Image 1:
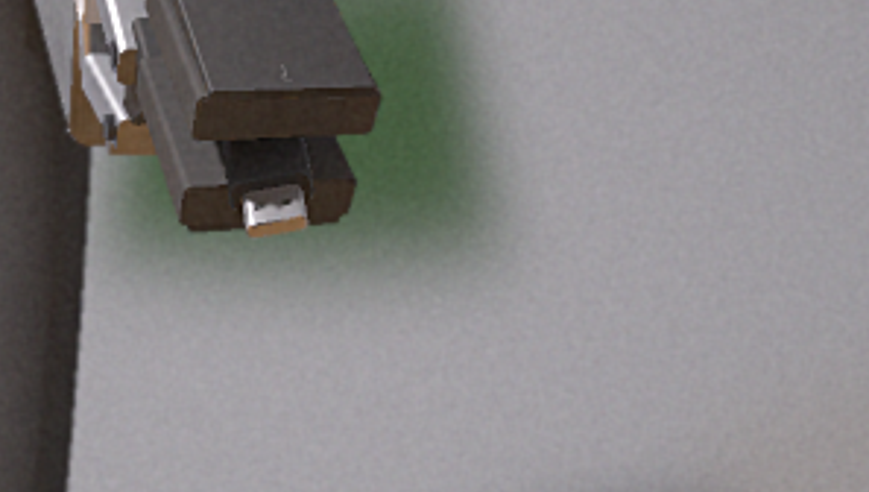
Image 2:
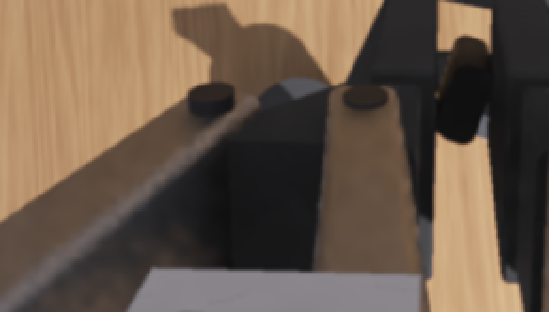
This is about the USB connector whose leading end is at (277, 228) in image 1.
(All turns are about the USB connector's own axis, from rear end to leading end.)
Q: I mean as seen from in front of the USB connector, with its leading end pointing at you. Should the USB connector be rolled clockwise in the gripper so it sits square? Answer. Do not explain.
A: Yes
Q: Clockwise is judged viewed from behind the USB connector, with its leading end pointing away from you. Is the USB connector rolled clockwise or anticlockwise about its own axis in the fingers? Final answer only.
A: Clockwise
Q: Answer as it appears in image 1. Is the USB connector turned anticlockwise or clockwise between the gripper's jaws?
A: Anticlockwise
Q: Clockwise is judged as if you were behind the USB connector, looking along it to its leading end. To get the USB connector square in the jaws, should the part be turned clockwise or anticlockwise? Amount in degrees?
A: 18° anticlockwise
